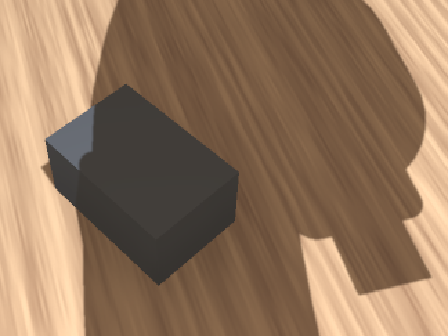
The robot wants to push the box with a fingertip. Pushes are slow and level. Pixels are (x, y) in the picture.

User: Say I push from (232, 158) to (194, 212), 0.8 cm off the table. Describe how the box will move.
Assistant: It slides, and turns clockwise by about 25° (seen from above).
